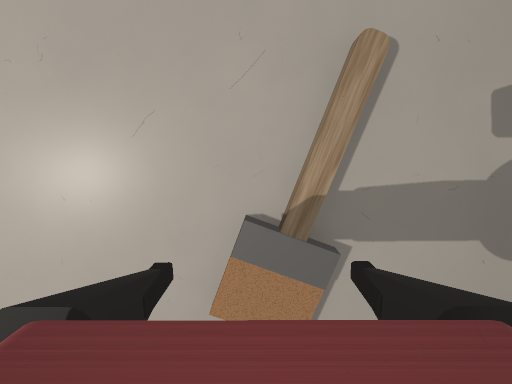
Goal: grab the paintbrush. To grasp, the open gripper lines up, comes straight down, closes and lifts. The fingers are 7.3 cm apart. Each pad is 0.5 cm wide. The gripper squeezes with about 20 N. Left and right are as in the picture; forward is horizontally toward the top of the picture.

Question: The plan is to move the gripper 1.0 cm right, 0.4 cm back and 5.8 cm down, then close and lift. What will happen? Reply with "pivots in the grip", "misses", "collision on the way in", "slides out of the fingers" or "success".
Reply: success
